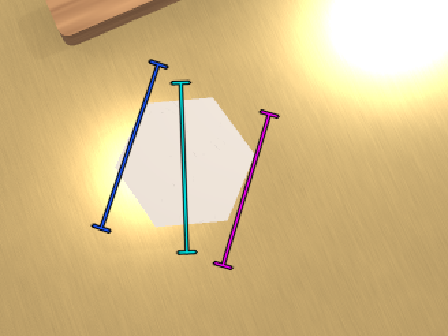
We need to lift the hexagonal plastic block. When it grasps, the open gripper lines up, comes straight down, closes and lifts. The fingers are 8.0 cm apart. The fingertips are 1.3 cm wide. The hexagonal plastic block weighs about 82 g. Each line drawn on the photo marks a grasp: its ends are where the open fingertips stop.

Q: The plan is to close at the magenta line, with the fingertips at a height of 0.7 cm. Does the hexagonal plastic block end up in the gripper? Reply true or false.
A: false
